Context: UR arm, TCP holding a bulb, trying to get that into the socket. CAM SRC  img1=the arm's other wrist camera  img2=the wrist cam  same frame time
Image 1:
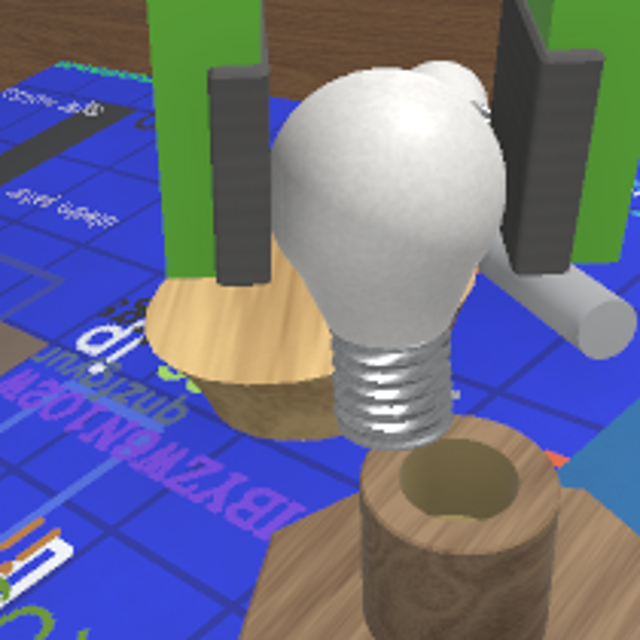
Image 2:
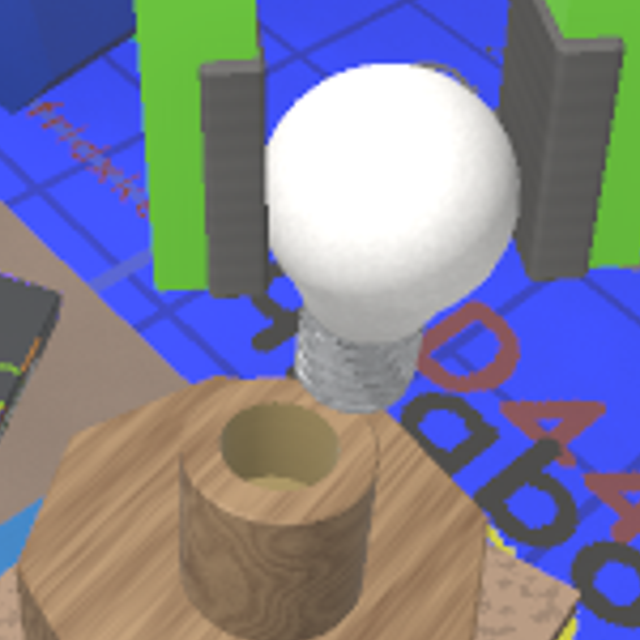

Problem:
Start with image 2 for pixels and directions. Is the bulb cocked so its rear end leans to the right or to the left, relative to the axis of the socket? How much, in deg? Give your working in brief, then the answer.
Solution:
Leading end at [352, 368]
30 mm back along its center line: [386, 193]
If it were straight, that would be at [376, 160]
The difference has a component of 12.5 px to the right
At about 9.97 px/mm, that's 12.5 / 9.97 = 1.3 mm
Its rear end leans asin(1.3 / 30) = 2° that way, so its leading end points to the left
=> 2 degrees right
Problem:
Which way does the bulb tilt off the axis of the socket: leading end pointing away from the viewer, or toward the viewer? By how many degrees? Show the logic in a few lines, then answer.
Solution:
If it were straight, the bulb would be seen about 46° from end-on
It's seen about 37° from end-on
Its rear end leans 46 - 37 = 9° toward the viewer, so its leading end points away from the viewer
=> 9 degrees away
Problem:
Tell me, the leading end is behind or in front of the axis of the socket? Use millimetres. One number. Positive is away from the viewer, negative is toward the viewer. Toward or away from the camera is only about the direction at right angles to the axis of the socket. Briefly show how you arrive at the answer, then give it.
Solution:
Image 2: leading end at [352, 368], socket at [279, 445]
Image 1: leading end at [393, 421], socket at [458, 478]
Let g be the gap along the axis, d the offset away from image 2's camera, and s the offset to the right in image 2
s ≈ 7.8 mm
In image 2 it looks 9.6 mm out along the axis: 0.68 g + 0.73 d - 0.02 s = 9.6
In image 1 it looks 6.2 mm out along the axis: 0.71 g - 0.7 d - 0.01 s = 6.2
Solving: g = 11.5 mm, d = 2.7 mm
=> 2.7
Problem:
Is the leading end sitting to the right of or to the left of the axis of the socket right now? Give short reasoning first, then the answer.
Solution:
Leading end at [352, 368], socket at [279, 445]
Gap along the axis ≈ 11.5 mm
Pushed straight in, it lands at [345, 435]
Its miss has a component of 64.4 px to the right
Scale that way ≈ 8.31 px/mm
Offset = 64.4 / 8.31 = 7.7 mm
=> Right
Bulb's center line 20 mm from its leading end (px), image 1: [386, 270]
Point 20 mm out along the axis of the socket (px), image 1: [463, 354]
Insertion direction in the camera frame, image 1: [0.11, 0.81, 0.58]
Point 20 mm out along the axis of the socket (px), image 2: [288, 323]
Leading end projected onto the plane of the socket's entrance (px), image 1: [393, 490]
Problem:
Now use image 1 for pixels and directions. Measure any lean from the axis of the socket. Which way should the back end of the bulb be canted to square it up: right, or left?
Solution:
It should be canted right.
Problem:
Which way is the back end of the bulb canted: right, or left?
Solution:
It's canted left.
